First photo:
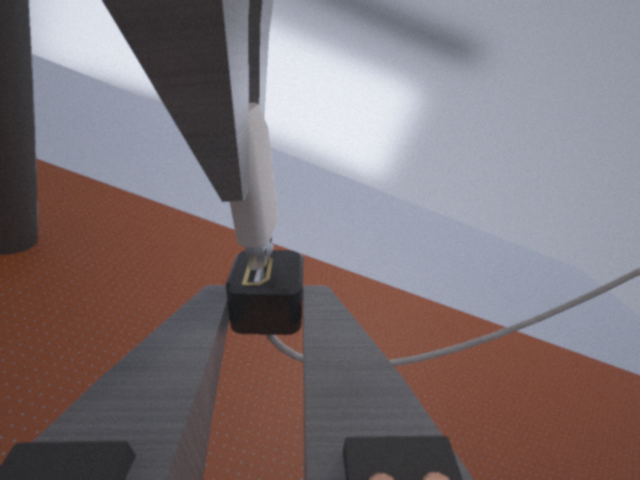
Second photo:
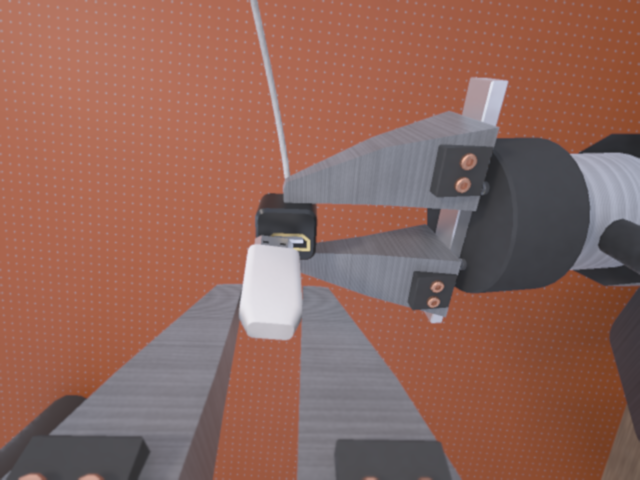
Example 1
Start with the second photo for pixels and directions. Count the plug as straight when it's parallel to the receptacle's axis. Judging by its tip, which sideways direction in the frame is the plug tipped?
Left
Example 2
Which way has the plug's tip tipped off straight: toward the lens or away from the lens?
Toward the lens, by 4°.
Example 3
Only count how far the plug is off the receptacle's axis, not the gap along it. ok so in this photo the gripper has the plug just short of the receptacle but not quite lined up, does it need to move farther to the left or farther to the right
farther to the right
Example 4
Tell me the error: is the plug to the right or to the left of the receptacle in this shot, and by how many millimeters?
To the left, 5.2 millimeters
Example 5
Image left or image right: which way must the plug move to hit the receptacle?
Image right
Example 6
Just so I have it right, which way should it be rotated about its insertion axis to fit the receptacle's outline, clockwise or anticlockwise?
Anticlockwise
